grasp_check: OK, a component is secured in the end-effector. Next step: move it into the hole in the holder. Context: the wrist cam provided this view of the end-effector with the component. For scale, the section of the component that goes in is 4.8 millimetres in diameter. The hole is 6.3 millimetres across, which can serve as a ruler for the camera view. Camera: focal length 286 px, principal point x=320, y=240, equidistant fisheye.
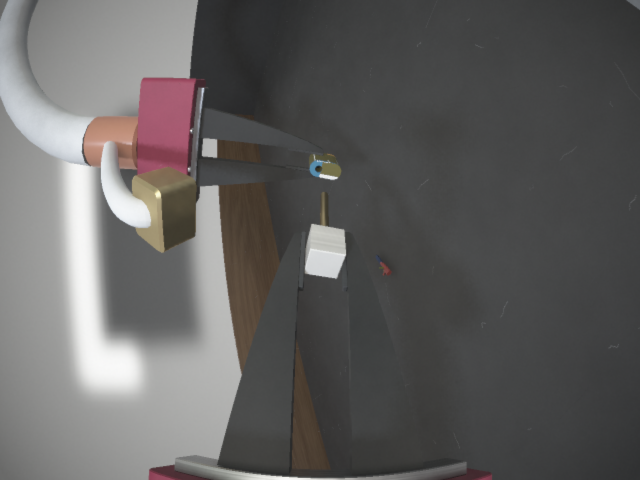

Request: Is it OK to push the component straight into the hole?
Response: Not yet. Swing the component's back end 6° right and 10° towards the camera, pivoting on its tip. Shift the component 0.5 mm left and 1.6 mm away from the camera. Then guide it straight in.

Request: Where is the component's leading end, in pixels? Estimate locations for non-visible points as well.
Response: x=324, y=195

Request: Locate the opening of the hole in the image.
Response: x=318, y=169

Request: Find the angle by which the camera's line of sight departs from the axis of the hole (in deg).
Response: 16

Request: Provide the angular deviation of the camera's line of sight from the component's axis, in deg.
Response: 32

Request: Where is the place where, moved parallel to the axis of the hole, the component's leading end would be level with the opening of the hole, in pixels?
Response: x=319, y=167

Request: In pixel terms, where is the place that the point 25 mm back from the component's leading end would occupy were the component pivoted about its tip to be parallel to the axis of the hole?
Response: x=327, y=211
